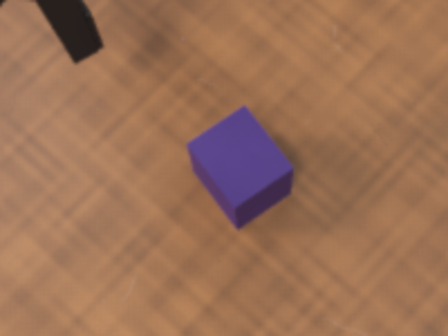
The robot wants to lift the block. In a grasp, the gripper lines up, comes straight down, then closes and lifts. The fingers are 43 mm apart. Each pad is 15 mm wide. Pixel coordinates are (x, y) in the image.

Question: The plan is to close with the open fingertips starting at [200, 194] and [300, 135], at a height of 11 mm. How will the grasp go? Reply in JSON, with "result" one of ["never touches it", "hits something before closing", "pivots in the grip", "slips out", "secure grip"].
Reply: {"result": "secure grip"}
